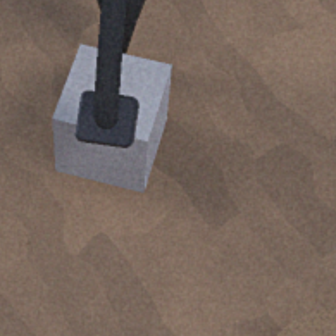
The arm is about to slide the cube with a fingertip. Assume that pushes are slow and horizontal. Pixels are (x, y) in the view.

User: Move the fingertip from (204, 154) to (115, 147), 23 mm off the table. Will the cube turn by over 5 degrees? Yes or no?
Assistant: Yes
